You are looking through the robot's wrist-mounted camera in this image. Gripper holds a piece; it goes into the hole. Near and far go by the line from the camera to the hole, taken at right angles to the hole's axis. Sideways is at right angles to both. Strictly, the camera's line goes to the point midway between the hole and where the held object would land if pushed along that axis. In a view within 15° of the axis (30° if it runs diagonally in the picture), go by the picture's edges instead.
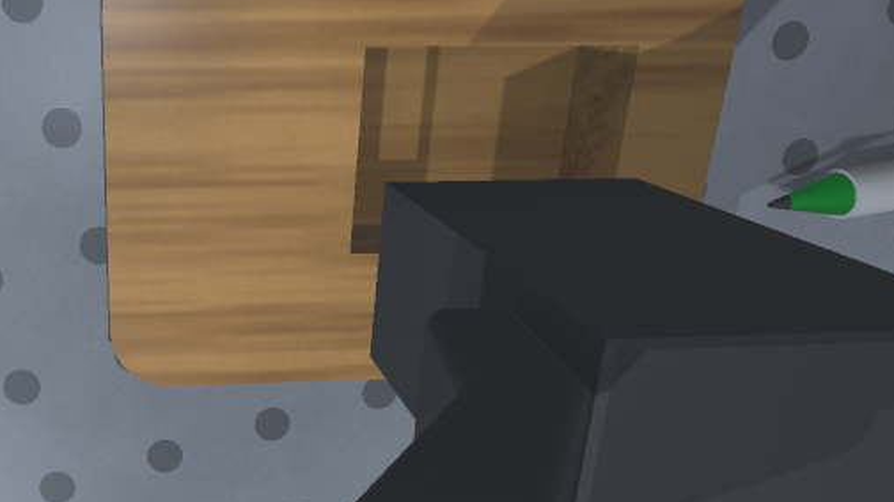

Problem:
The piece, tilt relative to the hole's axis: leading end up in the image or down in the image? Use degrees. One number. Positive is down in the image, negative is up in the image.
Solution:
0

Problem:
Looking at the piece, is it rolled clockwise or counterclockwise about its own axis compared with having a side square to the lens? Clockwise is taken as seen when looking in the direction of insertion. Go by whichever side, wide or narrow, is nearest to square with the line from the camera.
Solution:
Counterclockwise
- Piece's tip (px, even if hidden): (497, 268)
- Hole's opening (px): (490, 152)
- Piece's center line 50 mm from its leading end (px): (705, 418)
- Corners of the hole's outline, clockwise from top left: (365, 46), (639, 45), (603, 248), (349, 254)
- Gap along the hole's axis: 9.5 mm
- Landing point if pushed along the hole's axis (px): (473, 250)
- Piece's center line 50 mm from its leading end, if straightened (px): (705, 418)
